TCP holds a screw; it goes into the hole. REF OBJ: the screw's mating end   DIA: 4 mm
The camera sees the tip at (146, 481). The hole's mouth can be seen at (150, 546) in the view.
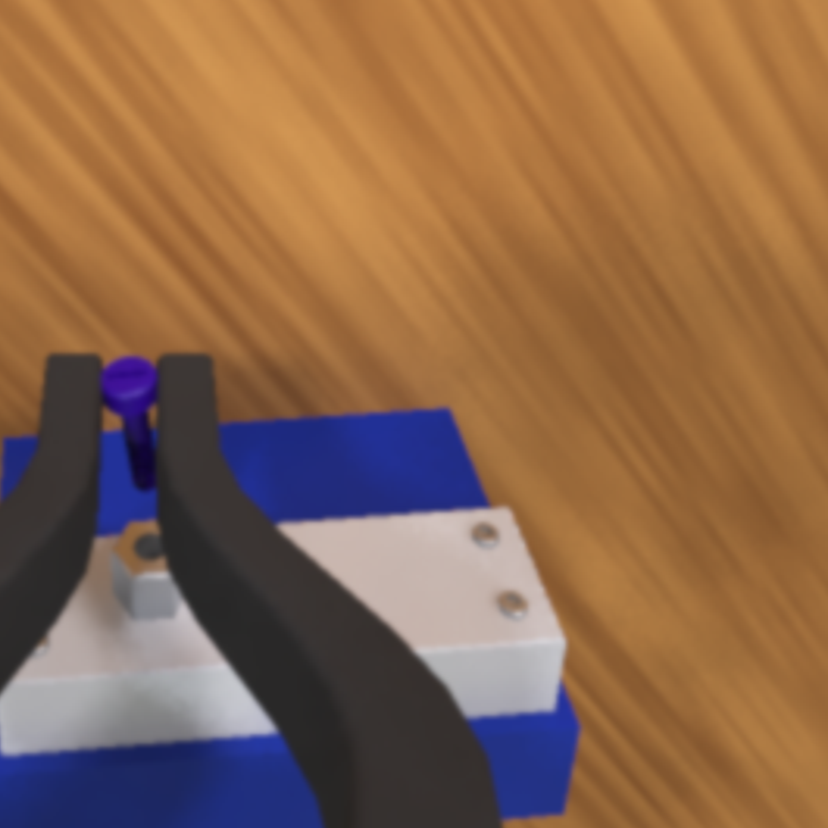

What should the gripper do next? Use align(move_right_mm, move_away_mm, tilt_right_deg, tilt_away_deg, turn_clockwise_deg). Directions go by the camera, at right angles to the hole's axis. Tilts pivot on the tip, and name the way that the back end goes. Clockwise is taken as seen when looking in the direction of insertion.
align(0.1, -0.7, 6, 0, 0)
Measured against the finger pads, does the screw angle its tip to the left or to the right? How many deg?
9° right
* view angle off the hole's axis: 41°
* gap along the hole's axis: 12 mm
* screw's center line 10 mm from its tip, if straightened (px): (144, 425)
